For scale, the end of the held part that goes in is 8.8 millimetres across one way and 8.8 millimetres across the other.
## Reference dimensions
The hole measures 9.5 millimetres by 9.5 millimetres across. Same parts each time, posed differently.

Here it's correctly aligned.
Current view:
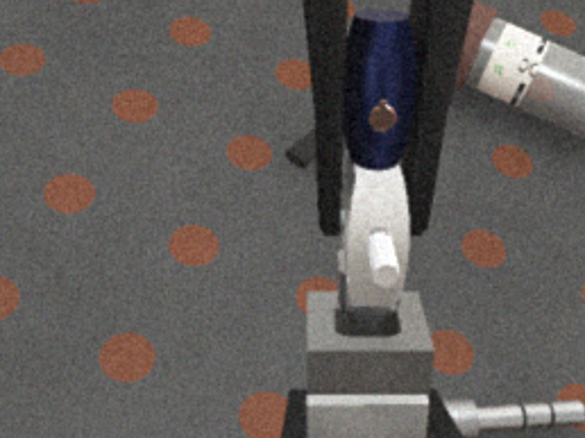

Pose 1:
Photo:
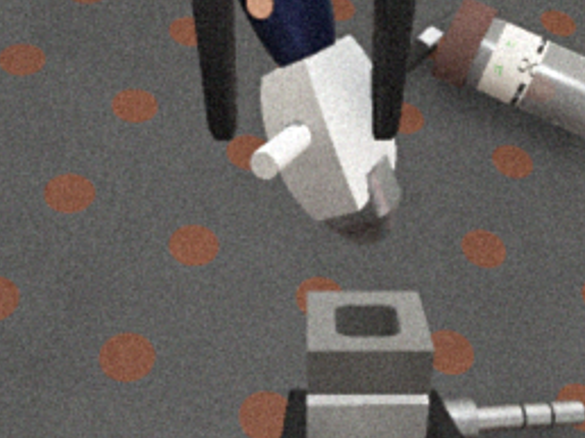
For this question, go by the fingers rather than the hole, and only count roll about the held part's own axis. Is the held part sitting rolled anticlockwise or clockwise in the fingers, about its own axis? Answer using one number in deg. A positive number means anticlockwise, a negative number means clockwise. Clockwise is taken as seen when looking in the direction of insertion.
-23

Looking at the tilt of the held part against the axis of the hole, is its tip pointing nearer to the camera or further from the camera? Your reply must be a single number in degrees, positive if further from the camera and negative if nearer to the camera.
-5

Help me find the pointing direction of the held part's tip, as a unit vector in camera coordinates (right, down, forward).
[0.36, 0.86, 0.37]

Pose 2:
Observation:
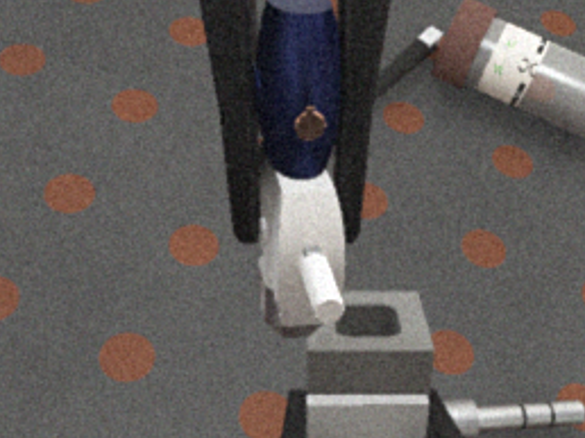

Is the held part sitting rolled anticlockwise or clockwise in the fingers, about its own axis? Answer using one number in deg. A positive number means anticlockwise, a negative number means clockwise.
10

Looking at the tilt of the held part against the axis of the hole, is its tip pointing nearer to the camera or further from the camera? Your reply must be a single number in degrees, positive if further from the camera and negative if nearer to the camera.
6

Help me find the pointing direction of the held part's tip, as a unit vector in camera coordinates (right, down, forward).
[-0.03, 0.81, 0.59]

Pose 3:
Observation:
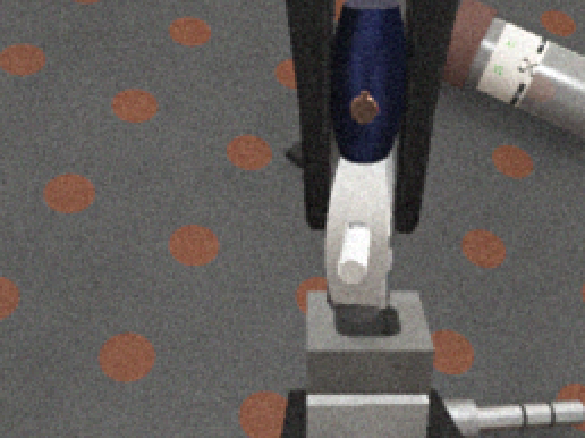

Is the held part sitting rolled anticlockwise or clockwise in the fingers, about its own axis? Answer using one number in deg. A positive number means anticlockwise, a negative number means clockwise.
-3

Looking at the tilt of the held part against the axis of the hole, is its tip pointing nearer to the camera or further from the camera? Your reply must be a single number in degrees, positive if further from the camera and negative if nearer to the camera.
0

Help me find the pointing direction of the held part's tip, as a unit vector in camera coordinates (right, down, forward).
[-0.01, 0.87, 0.50]
